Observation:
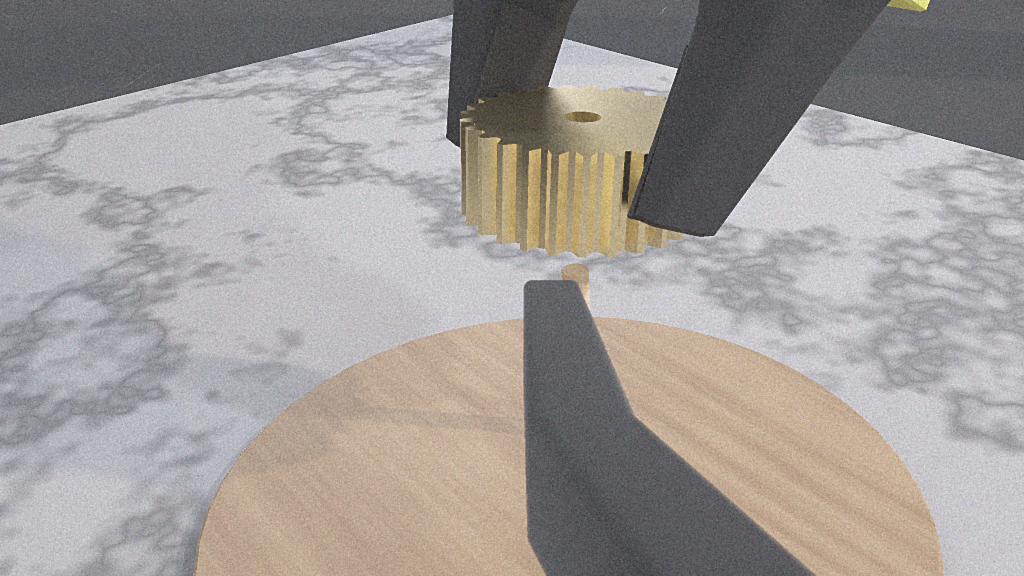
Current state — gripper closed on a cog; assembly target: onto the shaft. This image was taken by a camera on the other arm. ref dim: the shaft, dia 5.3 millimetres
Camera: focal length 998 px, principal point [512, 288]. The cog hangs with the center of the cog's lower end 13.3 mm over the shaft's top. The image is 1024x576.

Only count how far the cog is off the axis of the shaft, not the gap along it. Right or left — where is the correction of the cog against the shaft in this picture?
Left
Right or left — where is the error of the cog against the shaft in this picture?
Right
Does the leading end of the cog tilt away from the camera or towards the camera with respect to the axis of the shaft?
Towards
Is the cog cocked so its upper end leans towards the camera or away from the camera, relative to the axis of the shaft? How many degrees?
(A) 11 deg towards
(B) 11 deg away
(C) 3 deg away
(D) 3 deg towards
C
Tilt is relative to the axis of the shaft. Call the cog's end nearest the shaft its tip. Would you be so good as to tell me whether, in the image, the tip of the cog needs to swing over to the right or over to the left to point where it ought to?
It needs to swing 3° over to the right.
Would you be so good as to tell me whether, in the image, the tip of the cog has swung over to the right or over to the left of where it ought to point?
It has swung 3° over to the left.
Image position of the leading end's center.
[578, 208]
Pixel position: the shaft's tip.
[575, 269]
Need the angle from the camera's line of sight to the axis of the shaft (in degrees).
62 deg
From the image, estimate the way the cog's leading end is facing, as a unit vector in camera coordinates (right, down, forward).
[-0.01, 0.90, 0.44]
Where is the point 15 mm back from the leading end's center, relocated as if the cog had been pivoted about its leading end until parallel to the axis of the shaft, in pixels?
[577, 133]
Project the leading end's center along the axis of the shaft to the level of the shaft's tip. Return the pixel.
[579, 271]
